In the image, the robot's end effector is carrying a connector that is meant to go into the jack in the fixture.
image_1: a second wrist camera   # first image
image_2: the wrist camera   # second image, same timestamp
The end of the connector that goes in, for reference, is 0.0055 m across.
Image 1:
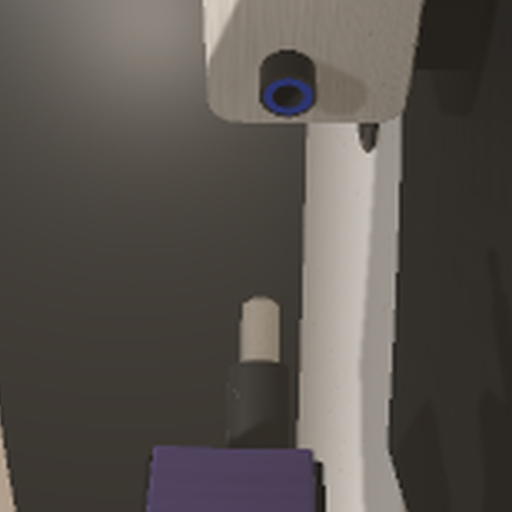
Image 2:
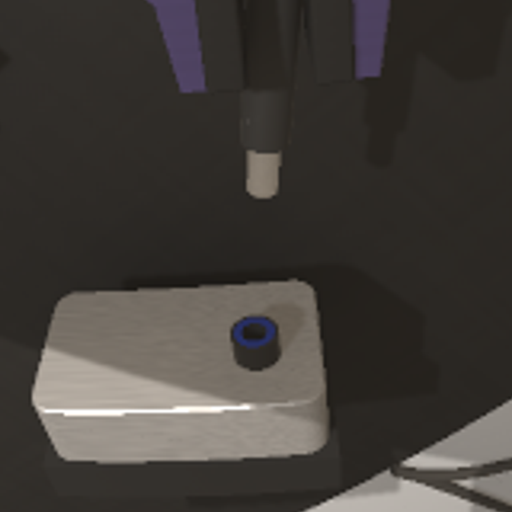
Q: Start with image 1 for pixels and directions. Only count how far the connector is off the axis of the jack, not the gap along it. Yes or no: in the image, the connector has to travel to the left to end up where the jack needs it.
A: No
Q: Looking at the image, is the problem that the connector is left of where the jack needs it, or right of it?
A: It's left of it.
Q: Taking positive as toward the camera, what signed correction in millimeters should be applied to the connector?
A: +5.2 mm
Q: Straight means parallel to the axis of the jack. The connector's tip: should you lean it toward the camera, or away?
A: away
